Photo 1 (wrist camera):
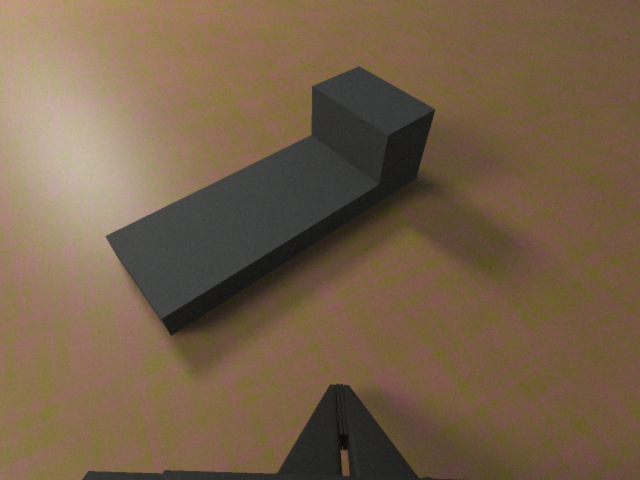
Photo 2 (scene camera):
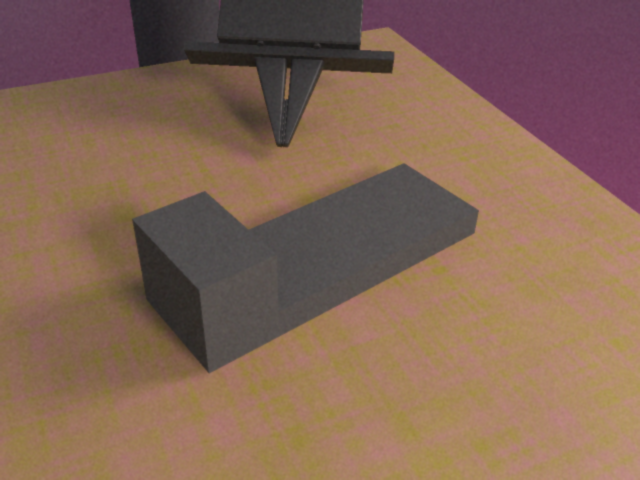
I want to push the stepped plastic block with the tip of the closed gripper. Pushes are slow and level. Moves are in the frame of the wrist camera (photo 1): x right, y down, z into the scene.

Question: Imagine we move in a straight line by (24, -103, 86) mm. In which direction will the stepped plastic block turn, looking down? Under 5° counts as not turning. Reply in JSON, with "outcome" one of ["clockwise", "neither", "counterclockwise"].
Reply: {"outcome": "counterclockwise"}
